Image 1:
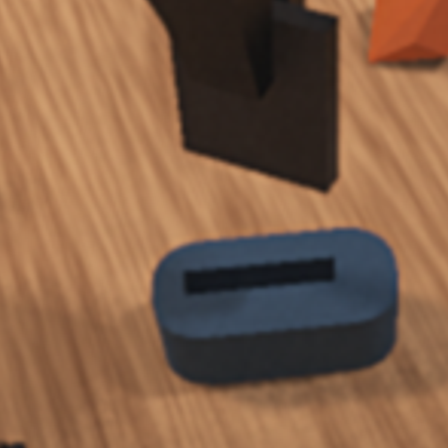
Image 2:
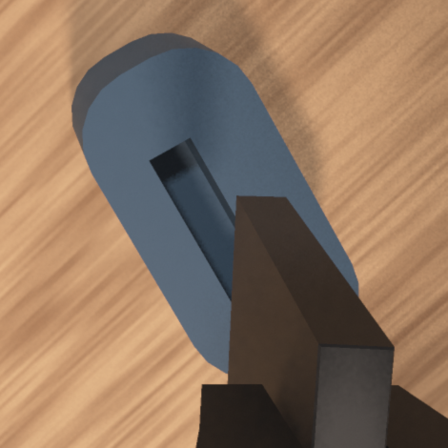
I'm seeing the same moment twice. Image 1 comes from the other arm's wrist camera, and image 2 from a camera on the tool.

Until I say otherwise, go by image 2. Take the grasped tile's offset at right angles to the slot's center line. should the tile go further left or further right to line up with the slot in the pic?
further right
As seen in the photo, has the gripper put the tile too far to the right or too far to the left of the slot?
It has put it too far to the left.
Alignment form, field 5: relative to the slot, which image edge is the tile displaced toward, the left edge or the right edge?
Left edge
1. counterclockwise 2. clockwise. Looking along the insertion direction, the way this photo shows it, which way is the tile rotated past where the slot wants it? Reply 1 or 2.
2
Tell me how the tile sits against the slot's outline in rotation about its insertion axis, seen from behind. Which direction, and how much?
Clockwise, 30.3 degrees
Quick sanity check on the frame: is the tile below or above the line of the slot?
Above
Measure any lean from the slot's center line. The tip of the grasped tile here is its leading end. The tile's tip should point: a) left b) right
a
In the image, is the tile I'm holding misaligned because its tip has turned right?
Yes
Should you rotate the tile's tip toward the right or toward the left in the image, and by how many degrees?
Toward the left, 5.5°
